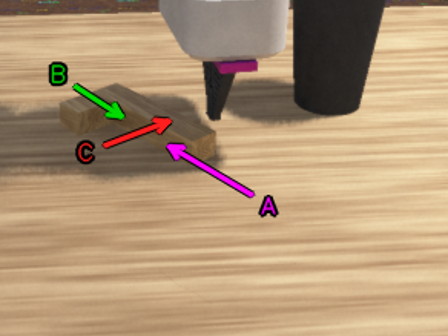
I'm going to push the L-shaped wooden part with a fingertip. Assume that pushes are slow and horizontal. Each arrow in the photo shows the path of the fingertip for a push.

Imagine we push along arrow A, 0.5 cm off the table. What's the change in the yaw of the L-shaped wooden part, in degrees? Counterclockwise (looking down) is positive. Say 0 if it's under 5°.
0
